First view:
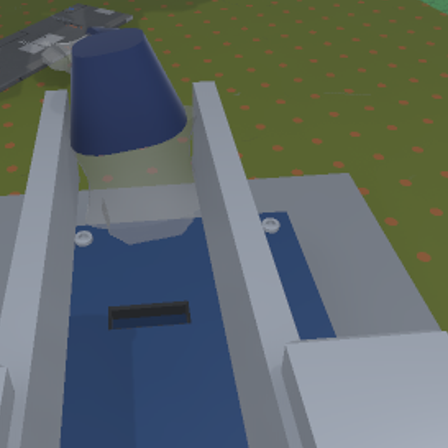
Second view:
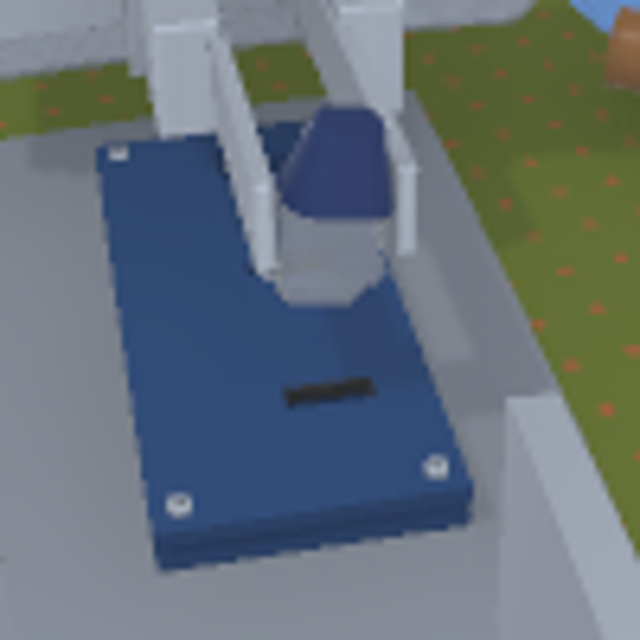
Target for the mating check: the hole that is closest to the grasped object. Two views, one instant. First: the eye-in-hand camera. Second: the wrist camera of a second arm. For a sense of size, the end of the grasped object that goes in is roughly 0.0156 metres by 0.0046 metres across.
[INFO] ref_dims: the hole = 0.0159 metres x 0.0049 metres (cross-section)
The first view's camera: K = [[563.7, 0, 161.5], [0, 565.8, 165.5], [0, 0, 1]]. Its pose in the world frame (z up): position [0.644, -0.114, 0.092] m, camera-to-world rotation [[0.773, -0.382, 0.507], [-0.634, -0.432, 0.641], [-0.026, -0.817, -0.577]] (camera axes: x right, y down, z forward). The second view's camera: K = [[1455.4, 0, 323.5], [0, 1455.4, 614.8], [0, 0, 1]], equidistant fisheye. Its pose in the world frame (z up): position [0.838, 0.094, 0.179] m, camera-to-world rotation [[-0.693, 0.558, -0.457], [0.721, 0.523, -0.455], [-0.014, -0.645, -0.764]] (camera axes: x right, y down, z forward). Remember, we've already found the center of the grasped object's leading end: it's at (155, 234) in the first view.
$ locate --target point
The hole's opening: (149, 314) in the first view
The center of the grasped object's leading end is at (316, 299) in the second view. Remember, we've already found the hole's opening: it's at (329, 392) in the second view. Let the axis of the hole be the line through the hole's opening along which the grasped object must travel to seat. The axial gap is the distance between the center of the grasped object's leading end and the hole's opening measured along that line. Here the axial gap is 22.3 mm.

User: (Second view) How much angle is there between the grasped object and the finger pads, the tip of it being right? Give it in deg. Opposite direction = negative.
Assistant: -9

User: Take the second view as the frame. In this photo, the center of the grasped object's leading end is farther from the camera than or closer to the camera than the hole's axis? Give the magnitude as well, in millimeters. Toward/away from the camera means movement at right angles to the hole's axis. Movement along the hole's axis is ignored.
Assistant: Closer, 0.3 mm

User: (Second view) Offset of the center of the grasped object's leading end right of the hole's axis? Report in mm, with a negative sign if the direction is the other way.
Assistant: -2.0

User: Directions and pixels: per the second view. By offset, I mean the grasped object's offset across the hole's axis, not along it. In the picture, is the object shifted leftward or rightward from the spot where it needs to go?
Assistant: It's shifted leftward.

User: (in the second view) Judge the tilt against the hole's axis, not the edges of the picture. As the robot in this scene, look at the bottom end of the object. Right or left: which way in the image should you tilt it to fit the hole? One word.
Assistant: right
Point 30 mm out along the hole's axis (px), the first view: (142, 202)
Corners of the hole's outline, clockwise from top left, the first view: (111, 308), (185, 303), (188, 321), (111, 327)
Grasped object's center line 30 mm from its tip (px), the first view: (119, 89)
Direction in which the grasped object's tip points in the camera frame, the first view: [0.18, 0.83, 0.53]
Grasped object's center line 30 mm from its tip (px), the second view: (342, 160)
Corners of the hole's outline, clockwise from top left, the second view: (285, 389), (367, 378), (373, 395), (289, 406)
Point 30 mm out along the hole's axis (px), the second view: (327, 263)
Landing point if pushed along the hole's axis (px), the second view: (318, 393)
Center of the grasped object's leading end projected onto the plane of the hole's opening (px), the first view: (158, 314)
